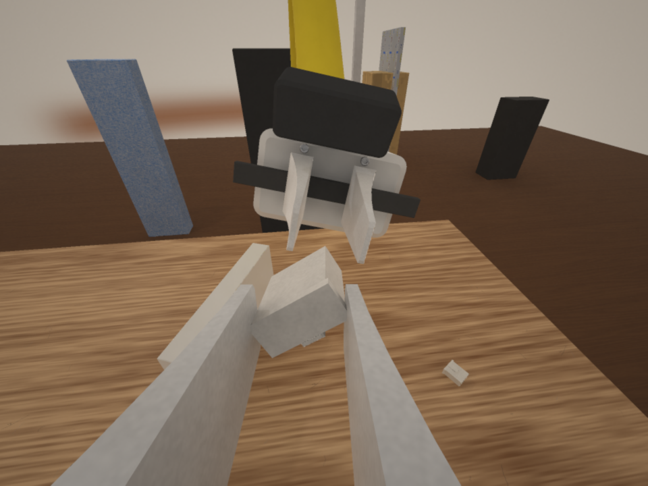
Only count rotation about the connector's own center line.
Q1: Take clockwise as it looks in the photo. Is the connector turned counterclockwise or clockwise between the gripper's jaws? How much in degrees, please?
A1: counterclockwise, 31 degrees
